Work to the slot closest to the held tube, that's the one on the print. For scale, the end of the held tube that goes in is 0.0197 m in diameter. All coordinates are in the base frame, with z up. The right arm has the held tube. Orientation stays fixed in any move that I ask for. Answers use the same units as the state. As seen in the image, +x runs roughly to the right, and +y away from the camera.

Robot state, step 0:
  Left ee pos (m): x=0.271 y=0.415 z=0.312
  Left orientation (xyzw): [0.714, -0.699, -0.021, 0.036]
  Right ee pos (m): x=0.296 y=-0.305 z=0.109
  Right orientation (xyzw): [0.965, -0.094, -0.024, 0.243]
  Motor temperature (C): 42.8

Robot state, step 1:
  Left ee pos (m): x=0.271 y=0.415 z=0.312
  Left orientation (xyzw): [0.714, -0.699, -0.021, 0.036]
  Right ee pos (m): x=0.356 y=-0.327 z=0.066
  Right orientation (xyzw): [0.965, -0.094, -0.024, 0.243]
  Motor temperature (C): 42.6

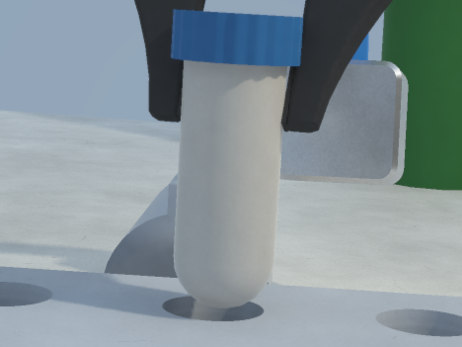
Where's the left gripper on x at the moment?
0.271 m
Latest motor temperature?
42.6 C
